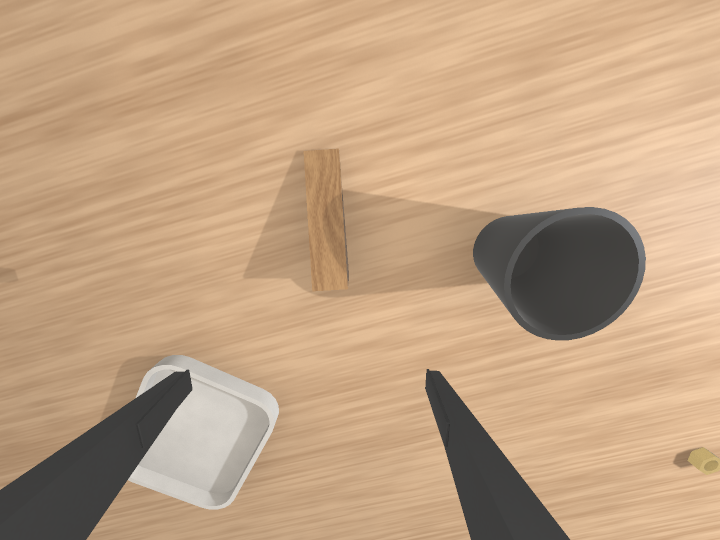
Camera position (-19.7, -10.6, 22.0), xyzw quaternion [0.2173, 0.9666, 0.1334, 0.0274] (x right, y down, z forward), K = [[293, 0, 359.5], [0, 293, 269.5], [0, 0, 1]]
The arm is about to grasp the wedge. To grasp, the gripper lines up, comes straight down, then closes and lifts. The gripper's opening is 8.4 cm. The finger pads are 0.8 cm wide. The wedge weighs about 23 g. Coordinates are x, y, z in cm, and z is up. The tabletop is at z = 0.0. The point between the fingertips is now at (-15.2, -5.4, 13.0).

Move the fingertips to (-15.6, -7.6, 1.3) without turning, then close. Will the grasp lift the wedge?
Yes

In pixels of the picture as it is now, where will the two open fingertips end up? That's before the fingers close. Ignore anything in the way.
(266, 252) and (383, 252)
